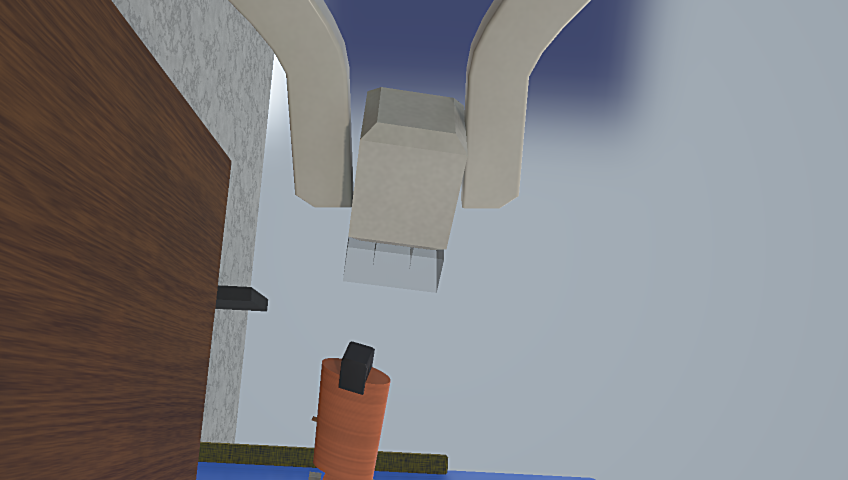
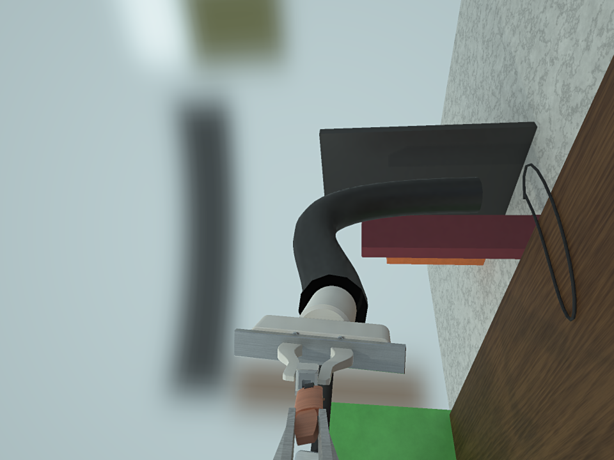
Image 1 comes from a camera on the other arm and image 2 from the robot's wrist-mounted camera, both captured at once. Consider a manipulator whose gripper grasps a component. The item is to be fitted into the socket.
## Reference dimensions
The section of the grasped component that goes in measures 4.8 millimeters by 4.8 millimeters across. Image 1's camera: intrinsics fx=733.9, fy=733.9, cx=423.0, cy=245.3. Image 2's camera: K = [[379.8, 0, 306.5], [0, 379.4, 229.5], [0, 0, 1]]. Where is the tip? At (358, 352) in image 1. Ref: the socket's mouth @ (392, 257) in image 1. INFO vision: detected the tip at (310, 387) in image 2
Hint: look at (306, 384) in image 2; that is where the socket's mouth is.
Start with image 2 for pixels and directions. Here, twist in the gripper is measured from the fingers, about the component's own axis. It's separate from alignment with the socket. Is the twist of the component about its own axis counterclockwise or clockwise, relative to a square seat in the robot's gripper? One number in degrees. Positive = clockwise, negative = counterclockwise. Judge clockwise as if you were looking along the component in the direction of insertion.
-13
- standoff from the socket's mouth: 28 mm

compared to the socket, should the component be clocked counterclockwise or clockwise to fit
clockwise

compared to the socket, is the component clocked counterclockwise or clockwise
counterclockwise
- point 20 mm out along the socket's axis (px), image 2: (305, 396)

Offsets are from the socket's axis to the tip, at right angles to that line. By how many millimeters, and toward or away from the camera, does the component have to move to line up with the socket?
8 mm away from the camera.

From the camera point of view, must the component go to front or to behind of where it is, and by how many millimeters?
To behind, 8 mm
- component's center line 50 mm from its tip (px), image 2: (306, 426)
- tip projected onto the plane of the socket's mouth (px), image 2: (311, 371)

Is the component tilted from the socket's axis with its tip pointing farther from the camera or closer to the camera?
farther

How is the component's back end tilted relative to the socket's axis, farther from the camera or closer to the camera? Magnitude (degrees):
closer, 2 deg
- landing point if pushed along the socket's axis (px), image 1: (377, 224)

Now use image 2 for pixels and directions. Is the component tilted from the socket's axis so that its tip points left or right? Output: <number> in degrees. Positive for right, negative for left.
1

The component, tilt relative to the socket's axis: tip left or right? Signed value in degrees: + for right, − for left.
1
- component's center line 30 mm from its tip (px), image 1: (345, 451)
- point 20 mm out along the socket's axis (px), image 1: (375, 353)
